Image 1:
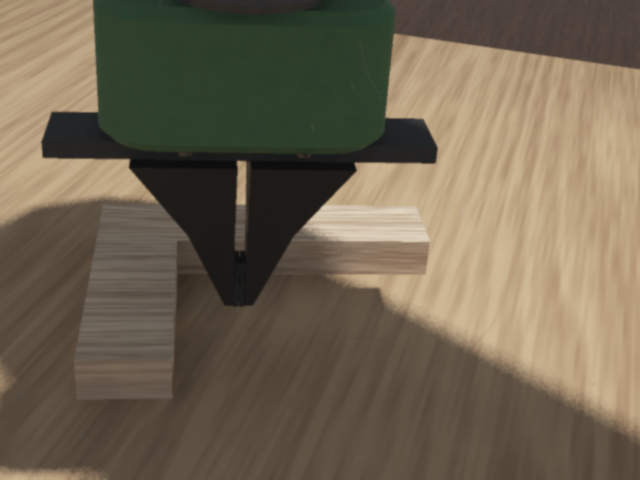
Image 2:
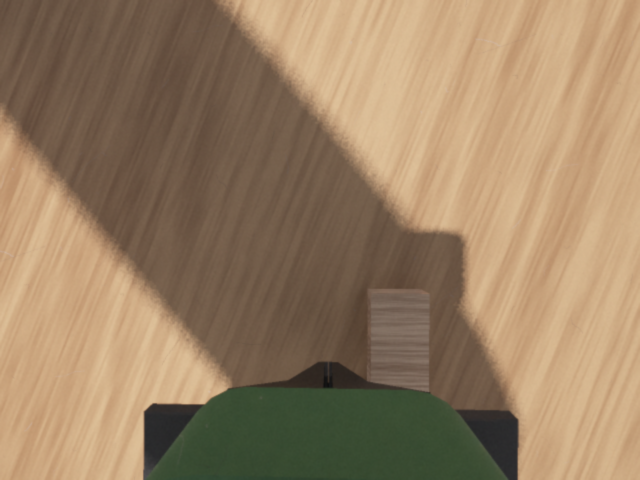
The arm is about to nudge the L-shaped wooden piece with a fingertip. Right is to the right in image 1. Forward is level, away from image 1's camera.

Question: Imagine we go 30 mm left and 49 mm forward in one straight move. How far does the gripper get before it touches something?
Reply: About 31 mm
